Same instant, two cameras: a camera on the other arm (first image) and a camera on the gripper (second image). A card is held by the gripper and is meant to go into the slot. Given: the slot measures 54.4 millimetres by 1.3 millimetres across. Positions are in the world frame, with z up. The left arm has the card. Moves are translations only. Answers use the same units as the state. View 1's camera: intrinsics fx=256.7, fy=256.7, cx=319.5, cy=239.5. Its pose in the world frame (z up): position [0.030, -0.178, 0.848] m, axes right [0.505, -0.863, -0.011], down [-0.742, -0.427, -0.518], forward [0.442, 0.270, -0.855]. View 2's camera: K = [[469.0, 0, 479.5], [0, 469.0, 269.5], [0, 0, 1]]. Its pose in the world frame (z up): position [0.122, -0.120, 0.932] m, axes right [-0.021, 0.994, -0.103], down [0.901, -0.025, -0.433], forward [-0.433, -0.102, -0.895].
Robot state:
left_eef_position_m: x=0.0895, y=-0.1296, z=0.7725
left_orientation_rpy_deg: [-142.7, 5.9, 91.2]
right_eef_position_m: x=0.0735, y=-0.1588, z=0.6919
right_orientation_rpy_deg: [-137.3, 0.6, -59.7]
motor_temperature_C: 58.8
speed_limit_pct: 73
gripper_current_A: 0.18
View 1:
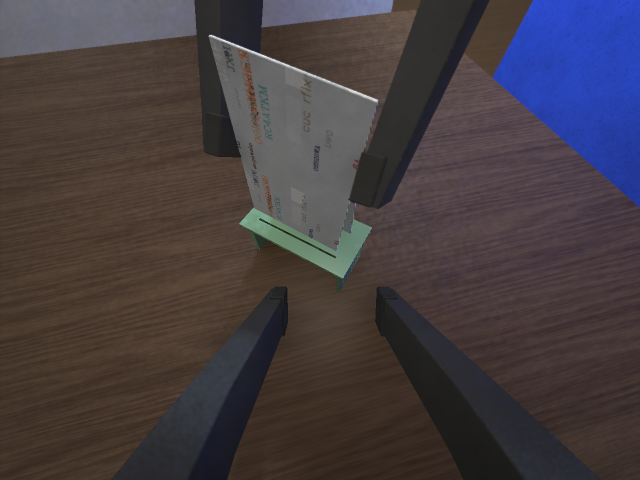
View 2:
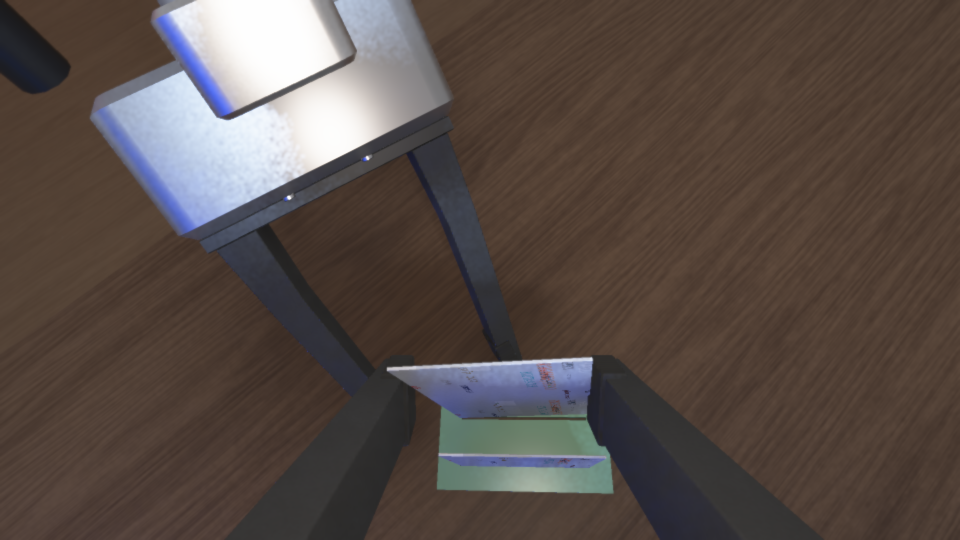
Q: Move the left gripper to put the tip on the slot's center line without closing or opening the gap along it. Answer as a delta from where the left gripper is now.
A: x=0.0000, y=0.0000, z=0.0000

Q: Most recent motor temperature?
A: 58.8 C

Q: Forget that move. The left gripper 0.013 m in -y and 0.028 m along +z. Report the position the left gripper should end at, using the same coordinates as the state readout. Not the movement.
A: x=0.0895, y=-0.1426, z=0.8005
